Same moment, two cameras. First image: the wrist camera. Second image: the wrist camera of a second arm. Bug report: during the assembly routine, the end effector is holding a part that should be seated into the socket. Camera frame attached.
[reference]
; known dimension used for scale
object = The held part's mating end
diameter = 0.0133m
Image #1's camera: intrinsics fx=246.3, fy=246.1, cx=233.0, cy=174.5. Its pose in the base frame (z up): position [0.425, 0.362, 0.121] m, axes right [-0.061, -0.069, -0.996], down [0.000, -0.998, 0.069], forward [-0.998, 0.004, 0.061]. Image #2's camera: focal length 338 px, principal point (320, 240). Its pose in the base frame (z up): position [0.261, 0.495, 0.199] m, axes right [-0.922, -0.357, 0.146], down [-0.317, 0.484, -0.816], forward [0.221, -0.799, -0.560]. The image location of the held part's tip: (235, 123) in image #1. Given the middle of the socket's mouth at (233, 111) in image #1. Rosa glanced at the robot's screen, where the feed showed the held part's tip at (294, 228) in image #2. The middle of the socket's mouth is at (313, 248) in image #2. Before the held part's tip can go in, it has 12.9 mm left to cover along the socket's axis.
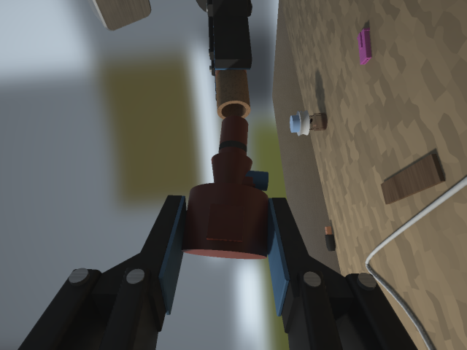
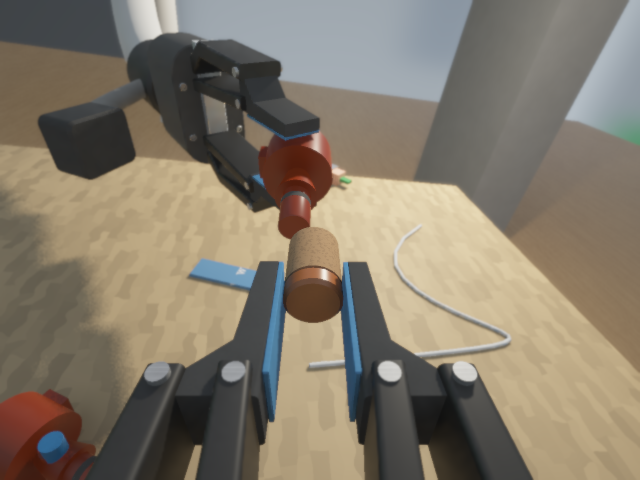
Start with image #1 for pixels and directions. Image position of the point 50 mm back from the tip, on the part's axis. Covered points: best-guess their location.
(226, 222)
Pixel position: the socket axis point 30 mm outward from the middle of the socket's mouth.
(237, 160)
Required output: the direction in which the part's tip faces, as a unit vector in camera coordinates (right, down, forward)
[0.07, -0.92, 0.38]
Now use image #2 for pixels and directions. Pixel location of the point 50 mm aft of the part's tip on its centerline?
(298, 166)
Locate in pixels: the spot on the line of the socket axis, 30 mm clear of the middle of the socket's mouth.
(314, 209)
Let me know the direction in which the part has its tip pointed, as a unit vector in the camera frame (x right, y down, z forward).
[0.01, 0.66, -0.75]
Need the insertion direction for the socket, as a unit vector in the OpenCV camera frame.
[0.01, 0.55, -0.84]
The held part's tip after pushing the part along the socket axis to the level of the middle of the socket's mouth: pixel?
(292, 246)
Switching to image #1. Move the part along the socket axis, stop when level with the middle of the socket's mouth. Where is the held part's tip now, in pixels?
(233, 102)
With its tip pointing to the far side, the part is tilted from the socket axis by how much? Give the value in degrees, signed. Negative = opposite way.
1
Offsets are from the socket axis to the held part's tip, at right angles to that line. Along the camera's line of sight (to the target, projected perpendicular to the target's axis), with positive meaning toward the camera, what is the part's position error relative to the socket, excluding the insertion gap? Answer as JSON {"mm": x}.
{"mm": 8.0}
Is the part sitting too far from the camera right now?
No
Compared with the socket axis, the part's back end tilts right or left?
Left
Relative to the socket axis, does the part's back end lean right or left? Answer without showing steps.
Left
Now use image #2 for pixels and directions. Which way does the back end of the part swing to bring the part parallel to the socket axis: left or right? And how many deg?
Right, 1°
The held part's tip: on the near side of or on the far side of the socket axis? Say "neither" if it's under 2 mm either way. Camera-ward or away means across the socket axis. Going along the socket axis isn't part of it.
neither
